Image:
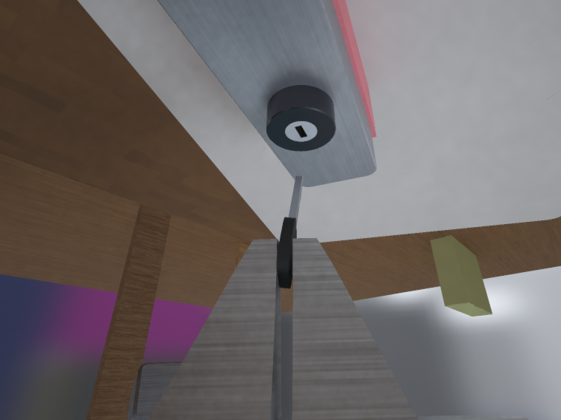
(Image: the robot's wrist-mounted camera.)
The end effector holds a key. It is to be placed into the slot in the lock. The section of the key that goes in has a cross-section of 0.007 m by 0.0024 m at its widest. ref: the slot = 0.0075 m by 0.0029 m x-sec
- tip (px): (300, 177)
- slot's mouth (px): (301, 131)
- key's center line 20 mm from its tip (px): (293, 218)
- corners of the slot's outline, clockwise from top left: (294, 126), (301, 125), (307, 136), (301, 137)
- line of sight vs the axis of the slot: 51 deg
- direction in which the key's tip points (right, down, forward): [0.10, -0.70, 0.71]
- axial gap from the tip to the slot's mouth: 20.0 mm
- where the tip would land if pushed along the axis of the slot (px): (299, 135)
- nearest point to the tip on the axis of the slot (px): (302, 173)

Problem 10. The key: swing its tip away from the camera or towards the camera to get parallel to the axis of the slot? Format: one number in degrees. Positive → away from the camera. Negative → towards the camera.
-15

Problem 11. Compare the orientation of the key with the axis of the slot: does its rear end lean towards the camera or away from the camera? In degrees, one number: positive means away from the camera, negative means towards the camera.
-15

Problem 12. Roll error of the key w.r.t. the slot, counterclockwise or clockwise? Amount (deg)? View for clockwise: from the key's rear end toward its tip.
19 deg clockwise

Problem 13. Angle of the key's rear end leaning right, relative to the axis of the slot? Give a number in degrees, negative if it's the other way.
-7

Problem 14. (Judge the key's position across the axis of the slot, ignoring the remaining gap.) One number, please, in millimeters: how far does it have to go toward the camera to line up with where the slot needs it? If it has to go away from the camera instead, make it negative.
+2.7 mm

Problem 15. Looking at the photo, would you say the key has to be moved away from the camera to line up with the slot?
No

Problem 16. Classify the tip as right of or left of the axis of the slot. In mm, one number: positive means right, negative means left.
-0.8

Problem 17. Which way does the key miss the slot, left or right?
left
